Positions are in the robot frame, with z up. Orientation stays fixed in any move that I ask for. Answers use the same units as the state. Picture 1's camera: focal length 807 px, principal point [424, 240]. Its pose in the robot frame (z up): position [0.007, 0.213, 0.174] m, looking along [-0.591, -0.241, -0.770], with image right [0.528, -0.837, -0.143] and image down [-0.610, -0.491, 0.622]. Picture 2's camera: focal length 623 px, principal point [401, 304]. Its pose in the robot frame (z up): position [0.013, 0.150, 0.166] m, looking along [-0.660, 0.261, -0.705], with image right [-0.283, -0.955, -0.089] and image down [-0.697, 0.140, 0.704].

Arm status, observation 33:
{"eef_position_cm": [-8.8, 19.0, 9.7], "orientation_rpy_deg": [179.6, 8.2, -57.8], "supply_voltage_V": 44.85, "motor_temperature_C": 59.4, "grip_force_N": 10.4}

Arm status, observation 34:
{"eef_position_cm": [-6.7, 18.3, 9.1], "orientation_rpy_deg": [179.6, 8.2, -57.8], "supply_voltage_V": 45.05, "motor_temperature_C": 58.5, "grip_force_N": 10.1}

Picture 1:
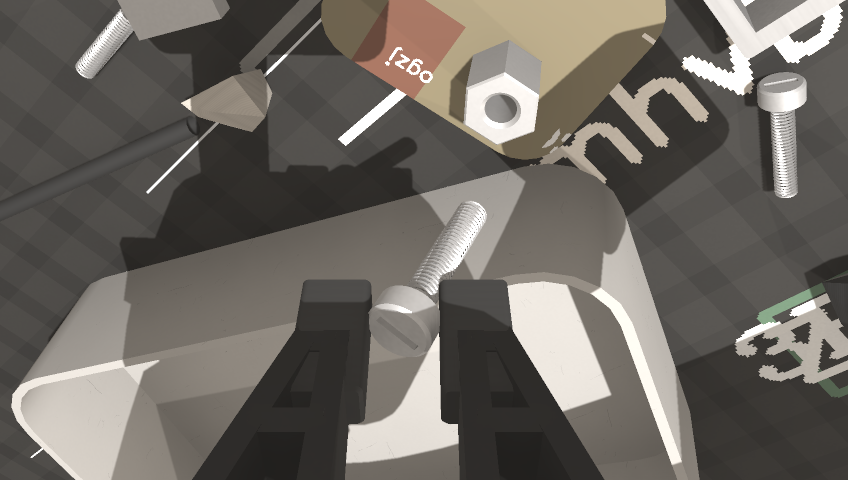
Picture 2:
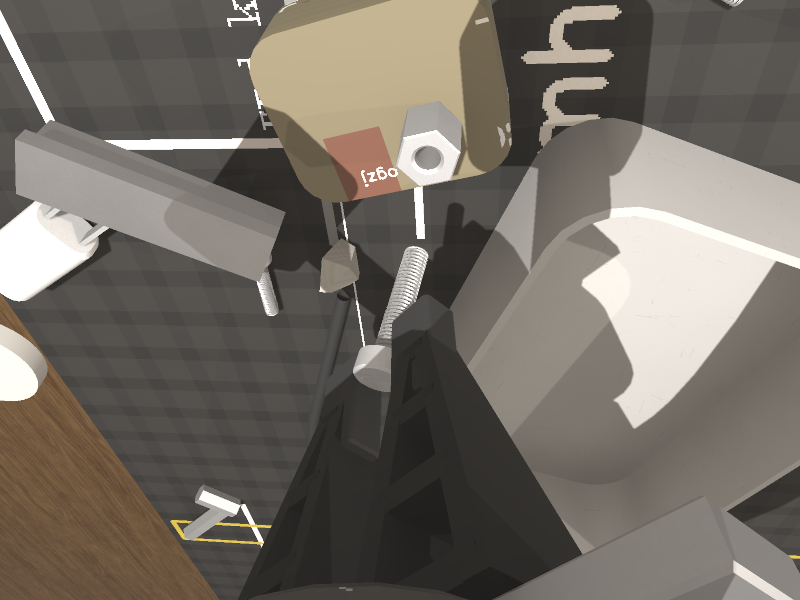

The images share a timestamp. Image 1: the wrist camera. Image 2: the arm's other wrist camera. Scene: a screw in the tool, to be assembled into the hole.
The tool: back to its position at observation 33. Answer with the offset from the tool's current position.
[-2.1, 0.7, 0.6]
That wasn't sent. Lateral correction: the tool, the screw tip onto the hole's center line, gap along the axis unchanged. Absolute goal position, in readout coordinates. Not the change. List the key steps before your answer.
Now at [-6.7, 18.3, 9.1]
Move by [0.2, -0.1, 0.0]
x: -6.7 + 0.2 = -6.5
y: 18.3 - 0.1 = 18.2
z: 9.1 + 0.0 = 9.1
So: [-6.5, 18.2, 9.1]
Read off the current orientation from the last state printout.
[179.6, 8.2, -57.8]
